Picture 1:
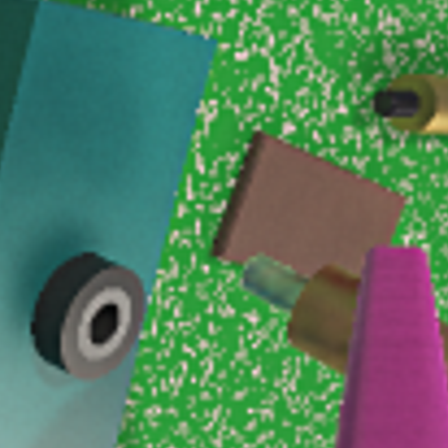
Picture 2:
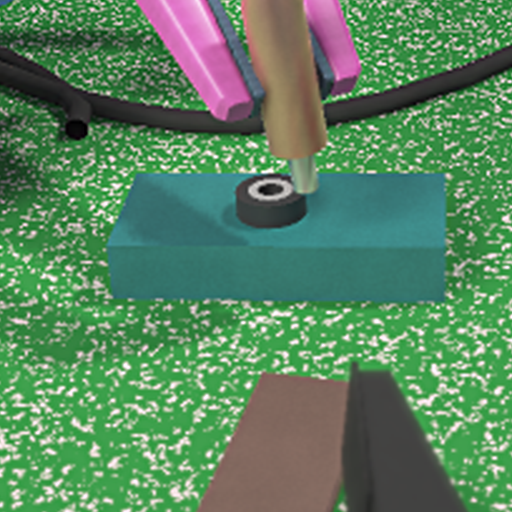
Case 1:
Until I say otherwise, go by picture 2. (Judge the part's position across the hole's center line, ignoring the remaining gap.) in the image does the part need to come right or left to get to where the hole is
left
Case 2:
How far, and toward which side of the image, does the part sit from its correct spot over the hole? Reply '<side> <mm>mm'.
right 7.8mm
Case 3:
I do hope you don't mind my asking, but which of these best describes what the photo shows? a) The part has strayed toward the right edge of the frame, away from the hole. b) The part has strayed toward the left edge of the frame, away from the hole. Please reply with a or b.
a
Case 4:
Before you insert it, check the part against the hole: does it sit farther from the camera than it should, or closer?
Closer
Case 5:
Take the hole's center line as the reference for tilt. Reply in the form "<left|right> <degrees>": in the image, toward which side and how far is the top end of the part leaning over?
left 7
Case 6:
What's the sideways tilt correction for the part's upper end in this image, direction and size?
Right, 7°
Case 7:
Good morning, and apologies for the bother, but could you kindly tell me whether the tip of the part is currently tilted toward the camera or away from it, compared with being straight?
Away
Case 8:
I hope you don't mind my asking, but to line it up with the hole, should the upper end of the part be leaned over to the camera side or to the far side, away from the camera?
Far side
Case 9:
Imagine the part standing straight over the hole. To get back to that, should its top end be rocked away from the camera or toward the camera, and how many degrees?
Away from the camera, 3 degrees.
